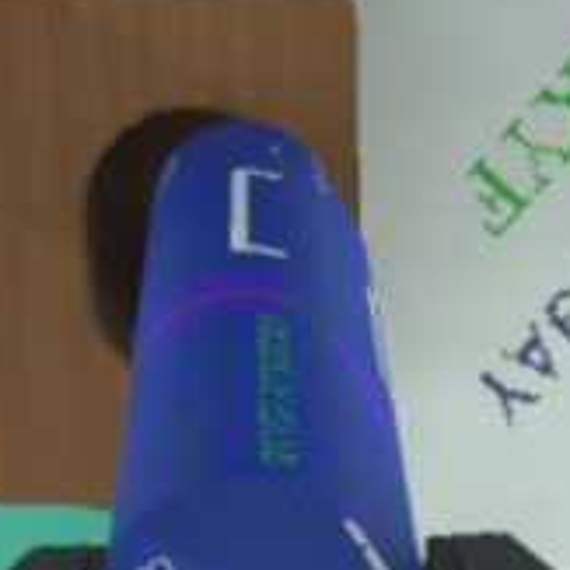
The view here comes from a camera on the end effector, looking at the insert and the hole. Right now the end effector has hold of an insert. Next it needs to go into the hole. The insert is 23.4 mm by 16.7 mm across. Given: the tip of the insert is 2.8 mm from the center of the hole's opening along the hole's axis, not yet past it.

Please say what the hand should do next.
Tilt the insert's rear end 4° toward the top of the picture, pivoting on its leading end. Twist it 30° clockwise, as seen from its rear end. Shift the insert 6.5 mm to the left and 1.7 mm toward the bottom of the picture. Then push it straight in.
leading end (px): (261, 238)
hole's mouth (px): (192, 250)
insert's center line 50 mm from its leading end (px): (267, 435)
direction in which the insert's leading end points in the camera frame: [0.00, -0.43, 0.90]
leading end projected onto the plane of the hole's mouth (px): (260, 232)
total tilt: 5°
